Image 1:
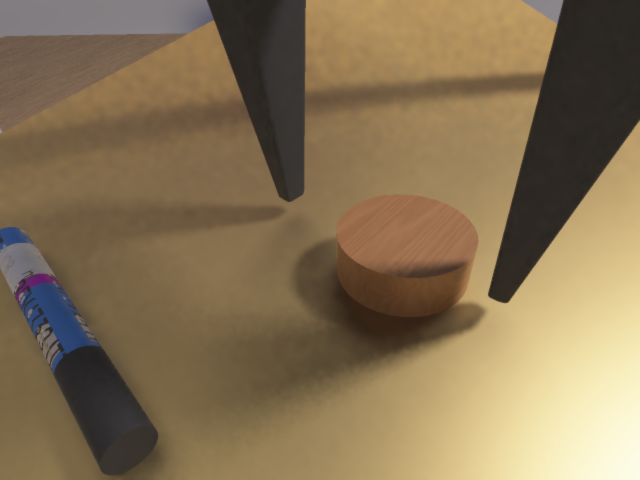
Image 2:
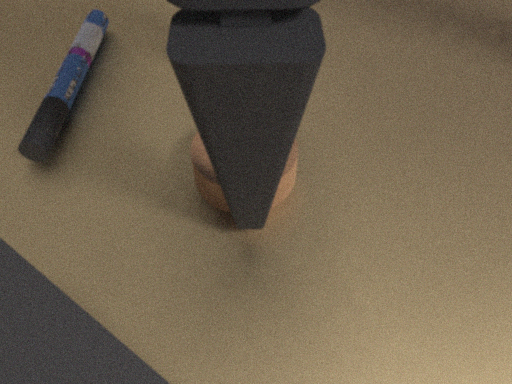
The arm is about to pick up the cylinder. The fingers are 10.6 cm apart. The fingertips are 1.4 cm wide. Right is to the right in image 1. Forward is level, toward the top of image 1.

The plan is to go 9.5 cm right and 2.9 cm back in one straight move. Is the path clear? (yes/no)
no
